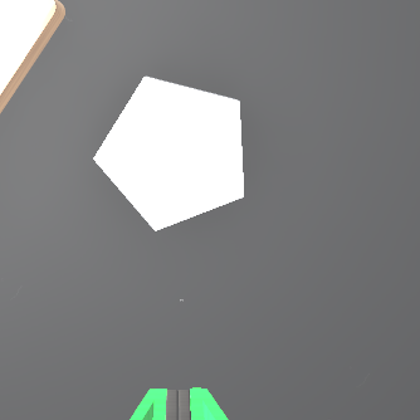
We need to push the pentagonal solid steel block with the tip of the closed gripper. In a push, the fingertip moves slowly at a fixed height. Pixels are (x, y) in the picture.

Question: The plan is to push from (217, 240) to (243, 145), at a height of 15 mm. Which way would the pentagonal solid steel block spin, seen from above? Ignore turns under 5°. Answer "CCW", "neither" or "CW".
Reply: CCW

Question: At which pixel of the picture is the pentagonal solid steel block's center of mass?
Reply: (175, 150)

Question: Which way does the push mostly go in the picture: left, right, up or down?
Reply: up
